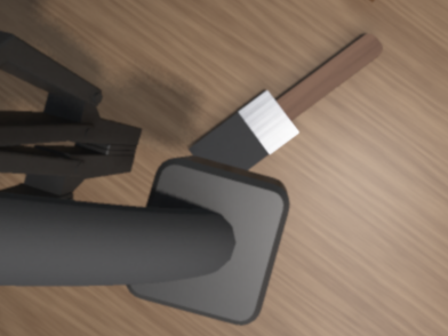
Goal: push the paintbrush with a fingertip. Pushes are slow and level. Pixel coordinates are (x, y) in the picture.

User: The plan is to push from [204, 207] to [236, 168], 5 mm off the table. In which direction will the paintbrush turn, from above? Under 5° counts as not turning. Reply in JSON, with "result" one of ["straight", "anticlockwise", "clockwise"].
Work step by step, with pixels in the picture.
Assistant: In the picture, it goes mostly up.
The center of mass is at [279, 114].
The push's line passes through the center of mass.
Pushing up, through the center of mass, slides it with almost no turn.
Answer: {"result": "straight"}
